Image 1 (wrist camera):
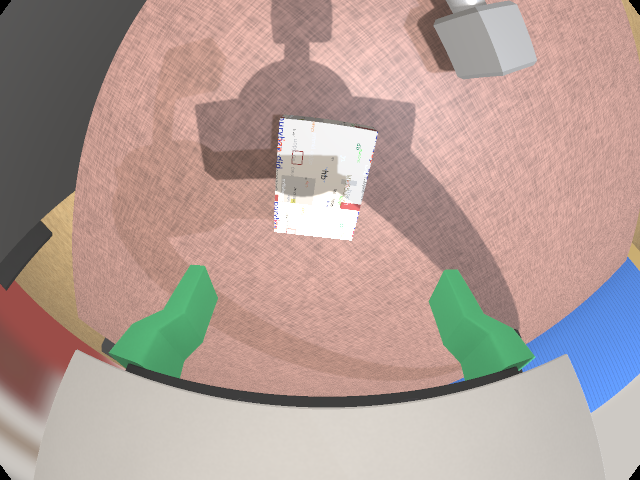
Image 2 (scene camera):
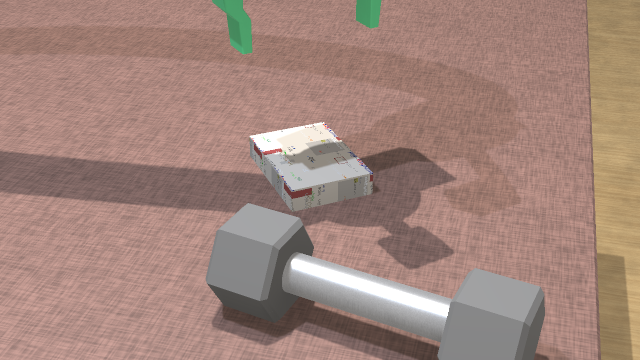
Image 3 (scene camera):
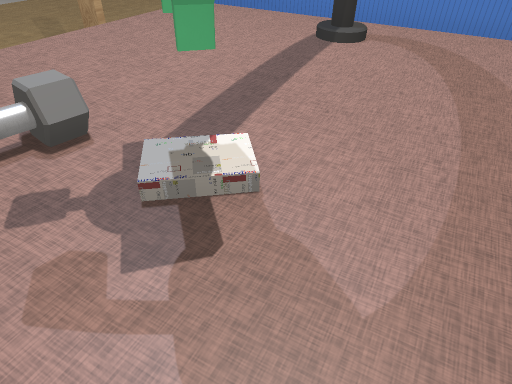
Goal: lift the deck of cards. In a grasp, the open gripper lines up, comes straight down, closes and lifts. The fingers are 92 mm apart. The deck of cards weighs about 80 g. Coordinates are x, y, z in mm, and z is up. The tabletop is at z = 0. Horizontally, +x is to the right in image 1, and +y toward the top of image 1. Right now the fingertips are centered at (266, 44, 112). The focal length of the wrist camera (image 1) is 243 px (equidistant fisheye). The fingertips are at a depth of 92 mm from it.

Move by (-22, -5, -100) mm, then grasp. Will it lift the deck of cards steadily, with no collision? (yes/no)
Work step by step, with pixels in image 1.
Open fingertips: (234, 188) and (356, 188)
Their height above the table: 12 mm
Way in: a finger hits the deck of cards at (360, 178).
Answer: no

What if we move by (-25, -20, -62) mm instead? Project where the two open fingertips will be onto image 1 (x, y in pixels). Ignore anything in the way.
(217, 233) and (356, 235)

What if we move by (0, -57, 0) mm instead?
(243, 349) and (402, 350)

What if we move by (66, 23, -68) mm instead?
(360, 165) and (490, 180)

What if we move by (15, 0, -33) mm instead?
(261, 235) and (439, 239)
